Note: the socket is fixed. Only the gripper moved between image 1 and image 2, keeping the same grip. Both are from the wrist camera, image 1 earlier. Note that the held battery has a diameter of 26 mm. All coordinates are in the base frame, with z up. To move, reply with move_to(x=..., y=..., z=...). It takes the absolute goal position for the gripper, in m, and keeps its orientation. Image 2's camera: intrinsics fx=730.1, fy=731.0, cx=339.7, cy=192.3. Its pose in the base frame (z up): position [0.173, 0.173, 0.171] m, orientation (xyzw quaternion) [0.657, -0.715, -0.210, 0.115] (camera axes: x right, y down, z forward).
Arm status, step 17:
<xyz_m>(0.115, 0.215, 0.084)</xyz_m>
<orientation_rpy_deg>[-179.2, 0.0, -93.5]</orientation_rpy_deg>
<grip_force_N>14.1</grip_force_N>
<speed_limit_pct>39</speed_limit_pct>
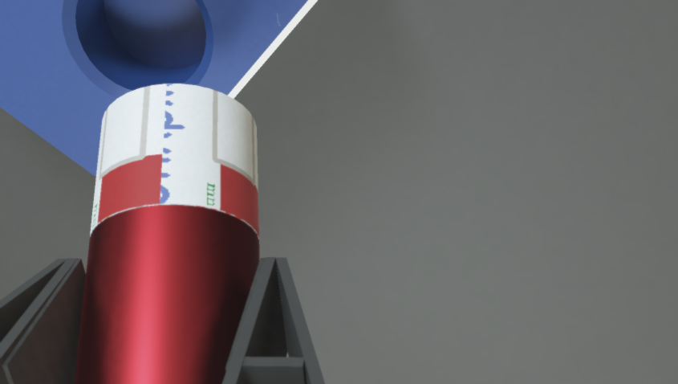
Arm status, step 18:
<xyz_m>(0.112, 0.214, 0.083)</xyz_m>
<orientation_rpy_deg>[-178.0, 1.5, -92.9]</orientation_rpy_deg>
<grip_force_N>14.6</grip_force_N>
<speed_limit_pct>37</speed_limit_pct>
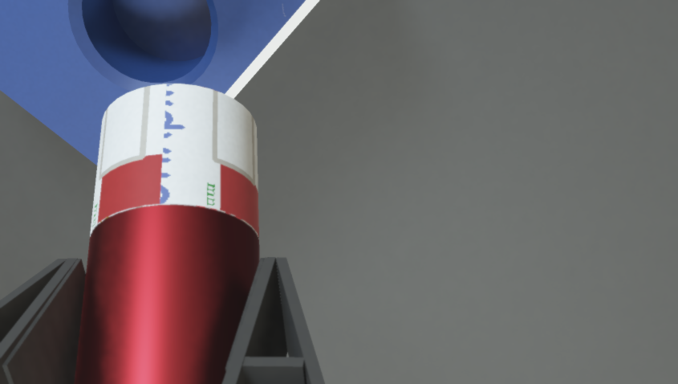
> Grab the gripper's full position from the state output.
(0.112, 0.214, 0.083)
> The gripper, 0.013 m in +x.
move_to(x=0.125, y=0.214, z=0.083)
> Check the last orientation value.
[-178.0, 1.5, -92.9]
